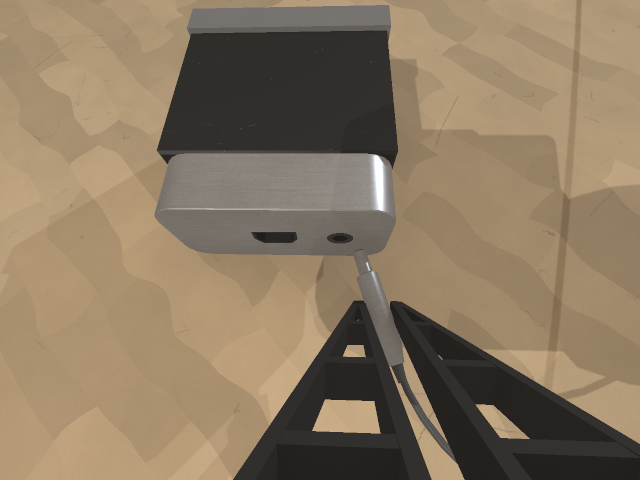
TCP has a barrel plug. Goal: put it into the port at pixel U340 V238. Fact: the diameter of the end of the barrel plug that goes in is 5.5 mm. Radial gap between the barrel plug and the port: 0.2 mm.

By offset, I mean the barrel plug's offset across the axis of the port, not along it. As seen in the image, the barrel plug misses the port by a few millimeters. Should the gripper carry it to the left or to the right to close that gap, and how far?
To the left, 7.5 mm
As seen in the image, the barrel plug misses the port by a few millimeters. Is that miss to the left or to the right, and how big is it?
To the right, 7.5 mm
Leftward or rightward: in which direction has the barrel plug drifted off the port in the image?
Rightward
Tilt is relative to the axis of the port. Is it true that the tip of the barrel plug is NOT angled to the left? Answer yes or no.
no
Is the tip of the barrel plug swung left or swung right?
It's swung left.
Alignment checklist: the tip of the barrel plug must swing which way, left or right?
right
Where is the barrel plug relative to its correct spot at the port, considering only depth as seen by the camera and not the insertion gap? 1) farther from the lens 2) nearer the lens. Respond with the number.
1
